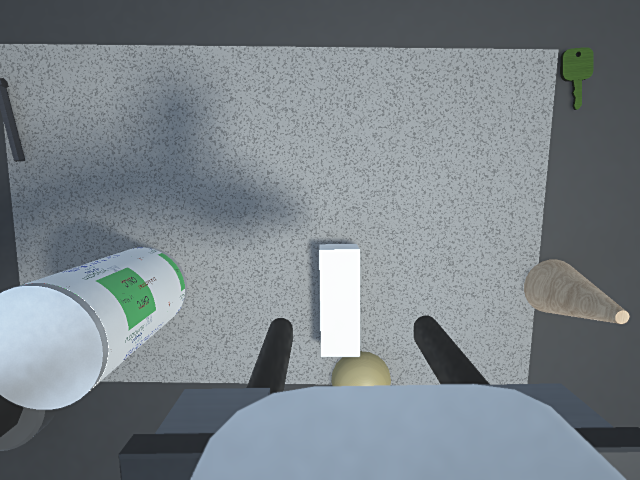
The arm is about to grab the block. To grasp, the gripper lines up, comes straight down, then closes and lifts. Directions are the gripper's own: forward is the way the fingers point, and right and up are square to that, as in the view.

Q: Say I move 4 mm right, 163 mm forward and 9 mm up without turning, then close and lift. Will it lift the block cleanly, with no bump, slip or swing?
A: No.

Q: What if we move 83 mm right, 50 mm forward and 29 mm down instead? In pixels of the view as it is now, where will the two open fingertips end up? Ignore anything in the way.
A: [470, 346] and [556, 345]

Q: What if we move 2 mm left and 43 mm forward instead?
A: [295, 296] and [385, 295]

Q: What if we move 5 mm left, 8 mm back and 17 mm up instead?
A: [275, 291] and [404, 289]

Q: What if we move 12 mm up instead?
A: [292, 298] and [413, 296]
